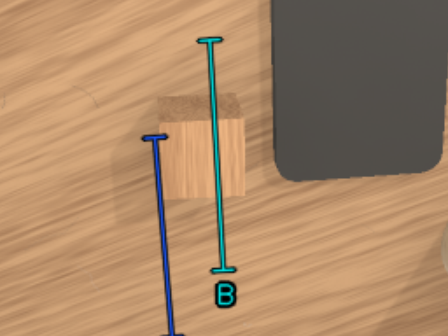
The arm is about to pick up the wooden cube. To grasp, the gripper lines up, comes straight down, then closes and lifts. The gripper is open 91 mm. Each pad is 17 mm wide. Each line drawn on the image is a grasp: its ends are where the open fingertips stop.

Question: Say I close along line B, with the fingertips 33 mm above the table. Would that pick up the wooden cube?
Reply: No.
